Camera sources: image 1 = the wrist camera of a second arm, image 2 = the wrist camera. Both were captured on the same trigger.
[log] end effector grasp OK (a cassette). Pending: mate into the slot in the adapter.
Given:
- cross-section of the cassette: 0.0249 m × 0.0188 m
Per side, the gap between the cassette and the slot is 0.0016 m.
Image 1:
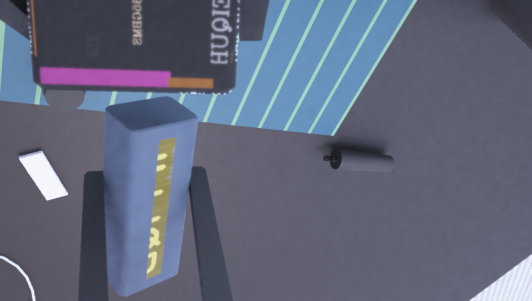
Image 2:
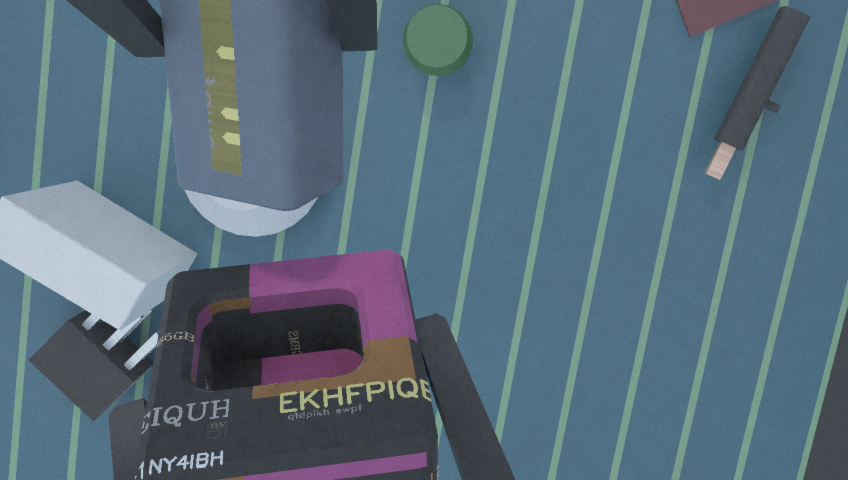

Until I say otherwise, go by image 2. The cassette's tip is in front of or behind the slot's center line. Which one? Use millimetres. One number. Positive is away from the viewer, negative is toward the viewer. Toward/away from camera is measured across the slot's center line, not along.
21
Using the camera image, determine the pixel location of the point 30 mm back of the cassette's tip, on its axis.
(252, 10)
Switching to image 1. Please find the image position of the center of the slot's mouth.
(148, 73)
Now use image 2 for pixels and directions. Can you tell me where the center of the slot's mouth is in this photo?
(277, 330)
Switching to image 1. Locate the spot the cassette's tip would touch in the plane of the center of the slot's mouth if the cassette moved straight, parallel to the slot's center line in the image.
(152, 62)
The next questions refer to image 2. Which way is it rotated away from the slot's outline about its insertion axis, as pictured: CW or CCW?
CW
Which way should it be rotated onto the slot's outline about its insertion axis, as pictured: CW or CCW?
CCW
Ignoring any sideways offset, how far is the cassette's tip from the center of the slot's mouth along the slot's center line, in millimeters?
16 mm
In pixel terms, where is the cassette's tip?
(262, 184)
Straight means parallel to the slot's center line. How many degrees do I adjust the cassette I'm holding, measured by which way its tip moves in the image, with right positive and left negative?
6.1°
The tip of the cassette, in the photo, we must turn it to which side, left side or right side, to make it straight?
right
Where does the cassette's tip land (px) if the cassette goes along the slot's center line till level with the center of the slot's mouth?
(274, 253)
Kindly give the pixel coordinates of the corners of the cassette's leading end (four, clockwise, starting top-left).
(175, 187), (238, 159), (346, 180), (290, 212)
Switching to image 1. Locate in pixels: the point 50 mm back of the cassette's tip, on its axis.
(142, 235)
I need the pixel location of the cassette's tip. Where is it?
(152, 111)
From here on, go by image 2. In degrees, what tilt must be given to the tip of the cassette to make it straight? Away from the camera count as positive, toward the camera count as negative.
+11.9°
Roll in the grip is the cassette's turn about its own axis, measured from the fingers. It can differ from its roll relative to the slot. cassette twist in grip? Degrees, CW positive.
+25.8°
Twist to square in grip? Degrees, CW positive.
-25.8°
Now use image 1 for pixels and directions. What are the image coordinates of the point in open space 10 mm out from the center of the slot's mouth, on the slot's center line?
(149, 109)
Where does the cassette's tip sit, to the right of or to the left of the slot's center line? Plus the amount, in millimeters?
Right, 1 mm
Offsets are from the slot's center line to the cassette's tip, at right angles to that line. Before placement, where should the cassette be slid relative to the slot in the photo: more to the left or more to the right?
It should be slid more to the left.
